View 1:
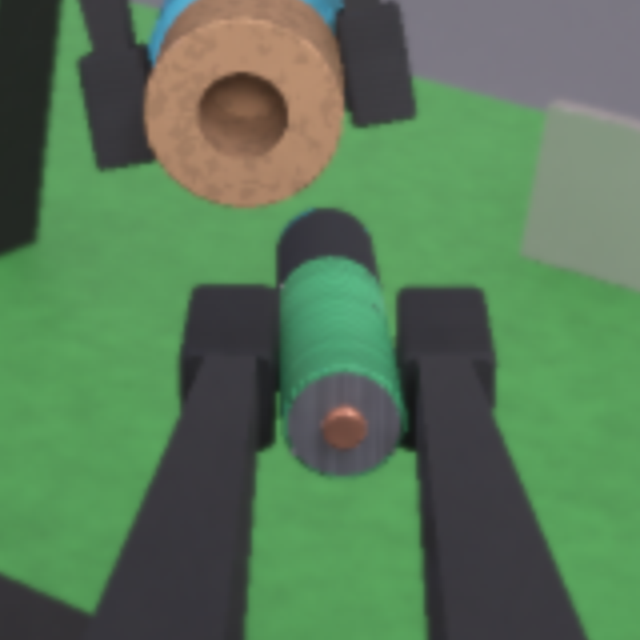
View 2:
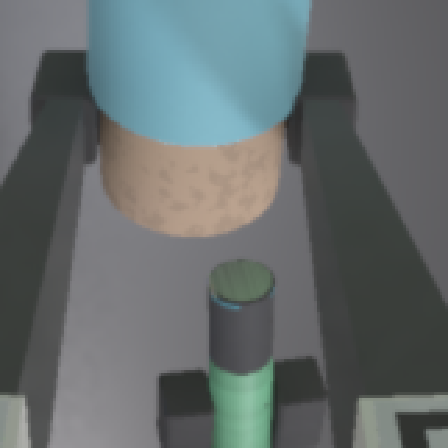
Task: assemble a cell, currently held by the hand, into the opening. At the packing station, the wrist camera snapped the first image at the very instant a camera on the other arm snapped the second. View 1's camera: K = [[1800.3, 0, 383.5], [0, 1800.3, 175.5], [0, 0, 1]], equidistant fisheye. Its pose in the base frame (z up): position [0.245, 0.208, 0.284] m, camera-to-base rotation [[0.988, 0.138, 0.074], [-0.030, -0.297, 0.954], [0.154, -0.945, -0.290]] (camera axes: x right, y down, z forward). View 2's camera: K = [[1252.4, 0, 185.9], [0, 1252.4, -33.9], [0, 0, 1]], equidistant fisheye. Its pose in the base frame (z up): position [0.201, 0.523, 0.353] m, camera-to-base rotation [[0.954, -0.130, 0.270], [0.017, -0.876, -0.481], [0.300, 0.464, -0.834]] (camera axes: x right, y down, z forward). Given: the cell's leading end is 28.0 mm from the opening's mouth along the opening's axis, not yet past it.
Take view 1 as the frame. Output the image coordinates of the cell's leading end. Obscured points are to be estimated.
(324, 252)
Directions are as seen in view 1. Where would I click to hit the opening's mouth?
(242, 115)
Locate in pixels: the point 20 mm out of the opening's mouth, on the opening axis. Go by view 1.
(233, 175)
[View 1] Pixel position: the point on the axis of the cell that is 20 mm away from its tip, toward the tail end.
(332, 321)
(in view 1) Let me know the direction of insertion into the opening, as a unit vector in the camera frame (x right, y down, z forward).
[-0.02, -0.36, 0.93]
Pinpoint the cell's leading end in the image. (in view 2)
(241, 279)
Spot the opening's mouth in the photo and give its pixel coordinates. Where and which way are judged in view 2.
(189, 176)
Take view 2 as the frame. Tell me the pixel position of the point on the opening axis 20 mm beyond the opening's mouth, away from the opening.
(184, 277)
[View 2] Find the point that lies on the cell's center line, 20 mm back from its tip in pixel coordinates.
(240, 367)
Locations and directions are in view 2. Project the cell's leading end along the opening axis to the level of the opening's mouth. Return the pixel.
(254, 143)
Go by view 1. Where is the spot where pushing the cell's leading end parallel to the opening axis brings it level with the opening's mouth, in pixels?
(327, 161)
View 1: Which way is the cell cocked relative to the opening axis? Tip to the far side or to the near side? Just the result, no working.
Far side
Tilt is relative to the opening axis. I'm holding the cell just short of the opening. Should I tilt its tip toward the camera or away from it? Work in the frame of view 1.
Toward the camera.
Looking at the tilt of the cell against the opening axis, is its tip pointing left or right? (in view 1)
Left
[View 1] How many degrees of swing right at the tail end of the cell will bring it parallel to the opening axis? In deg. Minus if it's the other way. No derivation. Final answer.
-2
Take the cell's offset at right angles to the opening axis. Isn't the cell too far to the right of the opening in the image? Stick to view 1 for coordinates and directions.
Yes
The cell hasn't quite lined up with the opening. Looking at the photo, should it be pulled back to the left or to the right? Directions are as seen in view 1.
It should be pulled back to the left.
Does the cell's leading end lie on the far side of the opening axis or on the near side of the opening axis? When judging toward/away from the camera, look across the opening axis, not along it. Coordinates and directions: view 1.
Far side
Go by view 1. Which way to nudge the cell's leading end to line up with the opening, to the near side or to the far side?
Near side
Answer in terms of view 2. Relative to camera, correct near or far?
Near
